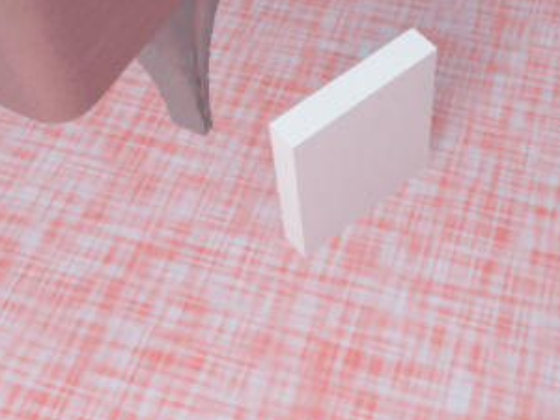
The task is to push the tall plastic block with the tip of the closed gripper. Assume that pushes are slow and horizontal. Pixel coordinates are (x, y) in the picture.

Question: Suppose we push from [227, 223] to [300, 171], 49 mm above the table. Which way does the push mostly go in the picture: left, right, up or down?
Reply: right

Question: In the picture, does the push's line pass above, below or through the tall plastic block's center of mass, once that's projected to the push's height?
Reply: Through it

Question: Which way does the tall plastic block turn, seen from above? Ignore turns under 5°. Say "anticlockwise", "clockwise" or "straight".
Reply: straight
